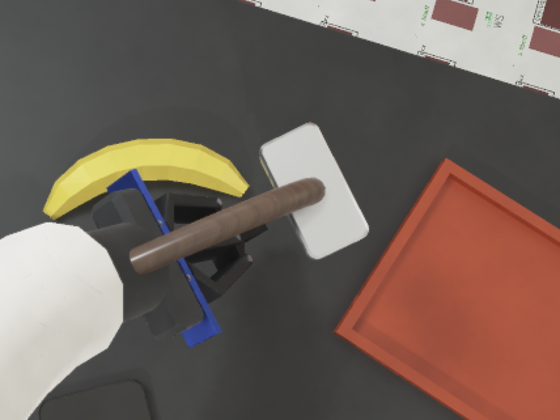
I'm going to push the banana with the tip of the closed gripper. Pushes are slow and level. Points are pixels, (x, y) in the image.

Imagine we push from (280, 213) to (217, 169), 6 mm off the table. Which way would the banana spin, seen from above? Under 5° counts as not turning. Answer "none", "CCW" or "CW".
CCW
